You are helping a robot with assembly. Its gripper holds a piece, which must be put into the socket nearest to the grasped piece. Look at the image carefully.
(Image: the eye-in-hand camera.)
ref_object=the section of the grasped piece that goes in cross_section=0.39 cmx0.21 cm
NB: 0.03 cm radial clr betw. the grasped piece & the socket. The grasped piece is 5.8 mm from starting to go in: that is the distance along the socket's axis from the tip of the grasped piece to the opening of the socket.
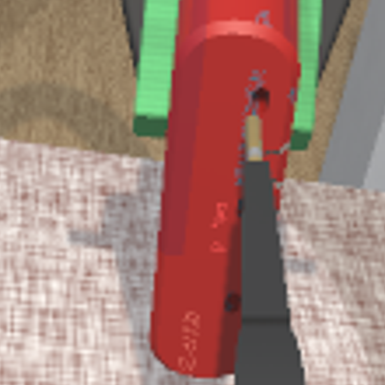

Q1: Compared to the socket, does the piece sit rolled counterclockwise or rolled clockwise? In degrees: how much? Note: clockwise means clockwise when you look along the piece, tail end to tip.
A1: Can't tell exactly from this view: somewhere between 15 deg clockwise and 22 deg counterclockwise. A closer look or another angle would help.
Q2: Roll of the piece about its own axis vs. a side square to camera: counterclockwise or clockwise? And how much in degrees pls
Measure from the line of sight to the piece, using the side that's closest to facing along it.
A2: Can't tell exactly from this view: somewhere between 12 deg clockwise and 24 deg counterclockwise. A closer look or another angle would help.
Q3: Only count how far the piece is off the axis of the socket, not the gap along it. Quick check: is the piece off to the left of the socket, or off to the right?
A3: It's off to the left.
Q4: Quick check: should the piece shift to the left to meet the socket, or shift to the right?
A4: It should shift to the right.
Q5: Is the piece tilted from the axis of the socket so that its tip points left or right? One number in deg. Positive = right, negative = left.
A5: -2
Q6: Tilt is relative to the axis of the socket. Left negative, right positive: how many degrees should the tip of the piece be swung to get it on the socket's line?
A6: 2°
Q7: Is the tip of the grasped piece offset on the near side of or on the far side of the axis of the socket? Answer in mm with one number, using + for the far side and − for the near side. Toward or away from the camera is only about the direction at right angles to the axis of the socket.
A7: 0.6
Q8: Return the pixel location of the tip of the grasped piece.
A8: [252, 126]
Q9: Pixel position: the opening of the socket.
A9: [260, 100]
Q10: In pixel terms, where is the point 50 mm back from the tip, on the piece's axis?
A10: [265, 357]
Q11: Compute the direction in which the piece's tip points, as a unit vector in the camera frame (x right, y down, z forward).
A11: [0.02, -0.68, 0.73]
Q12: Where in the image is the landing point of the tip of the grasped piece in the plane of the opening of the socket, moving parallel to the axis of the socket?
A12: [253, 104]
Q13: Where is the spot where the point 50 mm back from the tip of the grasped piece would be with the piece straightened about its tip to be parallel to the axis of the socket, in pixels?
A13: [248, 357]
